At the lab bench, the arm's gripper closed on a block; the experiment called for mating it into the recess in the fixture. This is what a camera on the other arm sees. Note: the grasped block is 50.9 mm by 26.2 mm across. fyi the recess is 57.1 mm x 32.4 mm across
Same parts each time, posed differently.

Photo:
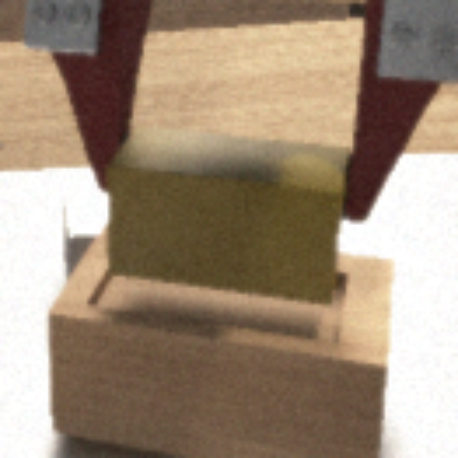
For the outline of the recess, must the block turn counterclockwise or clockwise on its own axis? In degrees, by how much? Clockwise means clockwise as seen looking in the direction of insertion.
0 degrees
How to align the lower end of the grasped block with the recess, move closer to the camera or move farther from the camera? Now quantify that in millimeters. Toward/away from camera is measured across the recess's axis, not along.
1.5 mm closer
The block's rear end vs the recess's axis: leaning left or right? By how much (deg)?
0 degrees
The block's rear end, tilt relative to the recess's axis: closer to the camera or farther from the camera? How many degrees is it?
0 degrees
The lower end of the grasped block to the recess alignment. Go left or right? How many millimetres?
1.0 mm left
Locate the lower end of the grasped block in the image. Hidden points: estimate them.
(225, 263)

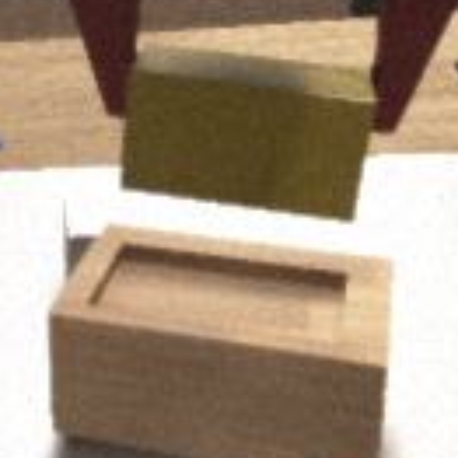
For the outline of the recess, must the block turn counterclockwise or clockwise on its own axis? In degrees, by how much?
6 degrees clockwise
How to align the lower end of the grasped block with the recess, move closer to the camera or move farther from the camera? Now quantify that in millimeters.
0.5 mm farther
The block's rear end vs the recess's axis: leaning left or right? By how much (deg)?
4 degrees right
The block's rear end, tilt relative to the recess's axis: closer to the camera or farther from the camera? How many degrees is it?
3 degrees farther
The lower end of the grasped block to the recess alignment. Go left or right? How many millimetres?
2.8 mm left
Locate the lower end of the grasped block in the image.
(237, 186)

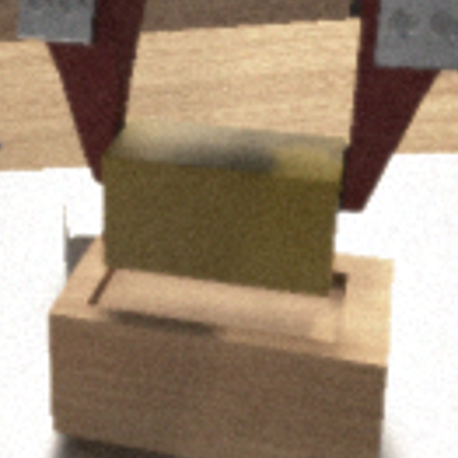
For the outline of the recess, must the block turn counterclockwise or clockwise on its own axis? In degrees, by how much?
0 degrees
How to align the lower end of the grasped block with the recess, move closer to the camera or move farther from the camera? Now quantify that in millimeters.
0.0 mm
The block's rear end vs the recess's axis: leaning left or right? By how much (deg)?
0 degrees
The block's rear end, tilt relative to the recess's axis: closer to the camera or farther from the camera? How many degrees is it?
0 degrees
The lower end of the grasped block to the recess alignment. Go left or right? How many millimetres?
0.0 mm
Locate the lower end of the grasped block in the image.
(222, 255)

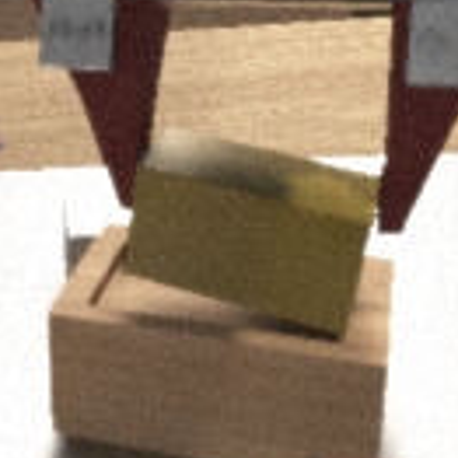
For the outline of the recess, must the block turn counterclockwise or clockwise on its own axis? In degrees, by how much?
2 degrees counterclockwise
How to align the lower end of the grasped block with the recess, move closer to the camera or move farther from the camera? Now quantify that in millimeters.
2.1 mm farther
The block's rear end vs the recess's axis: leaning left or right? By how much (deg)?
7 degrees right
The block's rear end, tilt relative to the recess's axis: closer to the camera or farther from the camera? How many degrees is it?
1 degree closer
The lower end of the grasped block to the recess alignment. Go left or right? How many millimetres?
4.8 mm left
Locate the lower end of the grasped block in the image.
(241, 277)

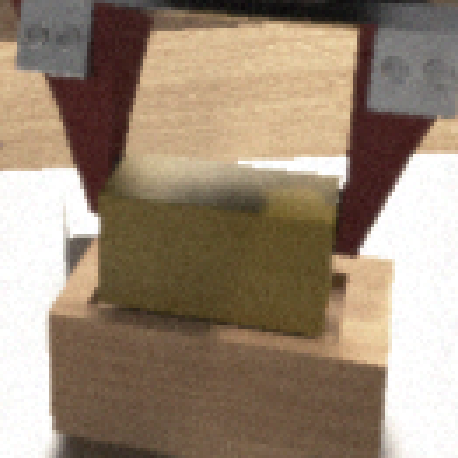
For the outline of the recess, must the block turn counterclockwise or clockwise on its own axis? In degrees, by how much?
0 degrees
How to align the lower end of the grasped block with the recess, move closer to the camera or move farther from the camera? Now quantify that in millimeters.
3.0 mm farther
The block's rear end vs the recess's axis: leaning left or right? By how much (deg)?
0 degrees
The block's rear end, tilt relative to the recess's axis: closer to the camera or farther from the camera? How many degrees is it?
0 degrees
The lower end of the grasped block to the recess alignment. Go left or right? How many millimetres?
0.8 mm right
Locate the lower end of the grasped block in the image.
(217, 291)

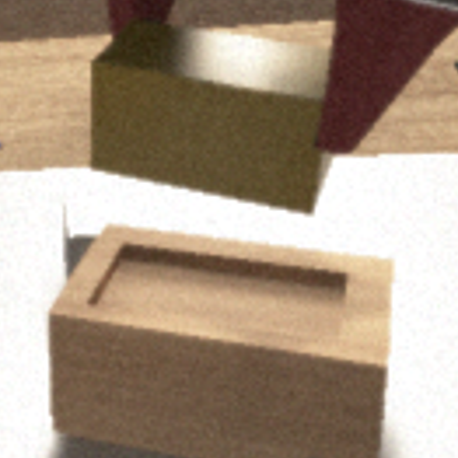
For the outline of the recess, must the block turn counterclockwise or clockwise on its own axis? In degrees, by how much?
4 degrees counterclockwise
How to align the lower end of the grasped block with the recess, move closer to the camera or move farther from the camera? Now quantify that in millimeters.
3.4 mm closer
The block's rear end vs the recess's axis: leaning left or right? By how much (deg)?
2 degrees right
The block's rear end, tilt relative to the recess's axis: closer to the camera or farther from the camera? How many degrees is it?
7 degrees closer
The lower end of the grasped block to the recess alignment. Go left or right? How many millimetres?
2.9 mm right
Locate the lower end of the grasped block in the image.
(213, 166)

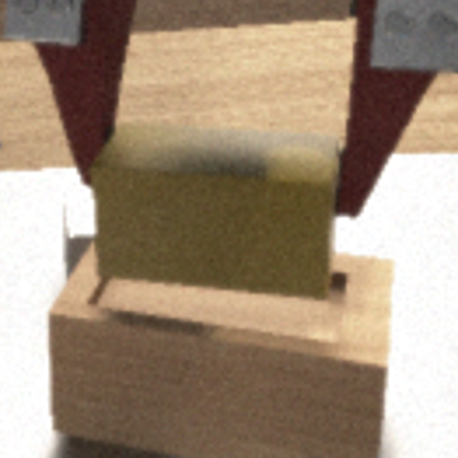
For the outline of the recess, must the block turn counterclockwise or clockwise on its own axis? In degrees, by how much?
0 degrees
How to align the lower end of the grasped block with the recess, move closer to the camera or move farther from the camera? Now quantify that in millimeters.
4.3 mm farther
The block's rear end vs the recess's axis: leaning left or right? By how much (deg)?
3 degrees left
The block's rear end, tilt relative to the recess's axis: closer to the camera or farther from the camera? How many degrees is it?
1 degree closer
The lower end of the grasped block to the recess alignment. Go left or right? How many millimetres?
0.7 mm right
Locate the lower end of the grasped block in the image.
(218, 260)

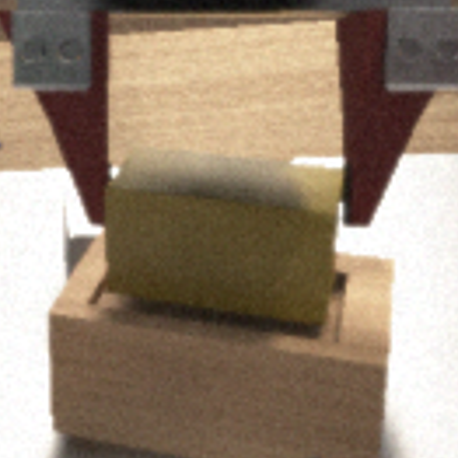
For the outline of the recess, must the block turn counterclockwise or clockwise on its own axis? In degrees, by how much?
0 degrees
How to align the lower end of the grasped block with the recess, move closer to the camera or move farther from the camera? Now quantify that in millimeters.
2.7 mm closer
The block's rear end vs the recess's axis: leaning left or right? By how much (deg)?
0 degrees
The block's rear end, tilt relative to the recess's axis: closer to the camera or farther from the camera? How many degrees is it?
0 degrees
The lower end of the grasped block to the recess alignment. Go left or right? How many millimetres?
0.4 mm left
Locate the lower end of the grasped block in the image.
(222, 281)
